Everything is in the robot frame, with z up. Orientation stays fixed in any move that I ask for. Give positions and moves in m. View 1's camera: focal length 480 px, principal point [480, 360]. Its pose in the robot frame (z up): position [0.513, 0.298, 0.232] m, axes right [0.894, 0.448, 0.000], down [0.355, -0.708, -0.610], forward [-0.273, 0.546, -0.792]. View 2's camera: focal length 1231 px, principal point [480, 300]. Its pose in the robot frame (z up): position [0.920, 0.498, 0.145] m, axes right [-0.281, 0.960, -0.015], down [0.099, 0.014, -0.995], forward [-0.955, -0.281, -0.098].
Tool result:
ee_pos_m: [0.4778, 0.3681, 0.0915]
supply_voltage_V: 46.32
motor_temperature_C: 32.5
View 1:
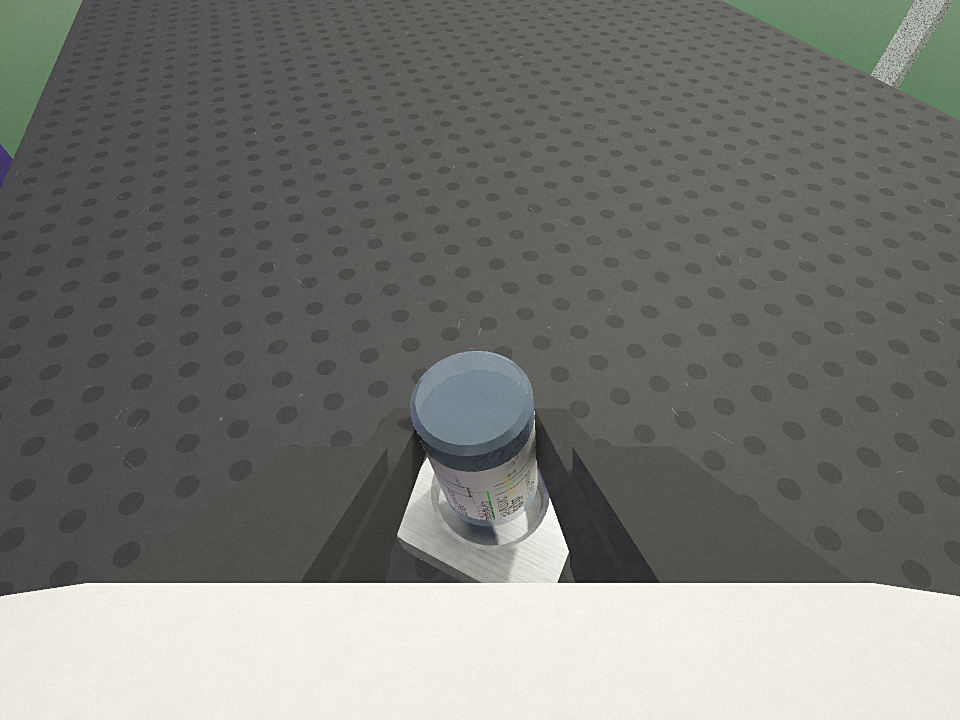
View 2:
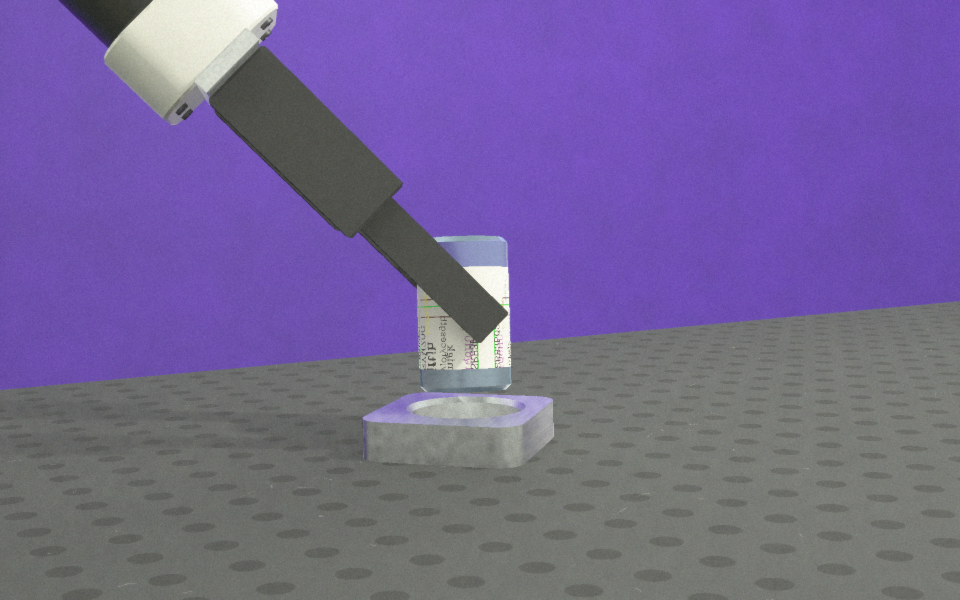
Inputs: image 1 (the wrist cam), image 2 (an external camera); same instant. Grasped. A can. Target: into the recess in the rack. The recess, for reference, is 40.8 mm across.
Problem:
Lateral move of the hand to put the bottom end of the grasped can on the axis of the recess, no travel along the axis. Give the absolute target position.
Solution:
[0.4778, 0.3681, 0.0915]
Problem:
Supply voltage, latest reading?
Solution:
46.32 V
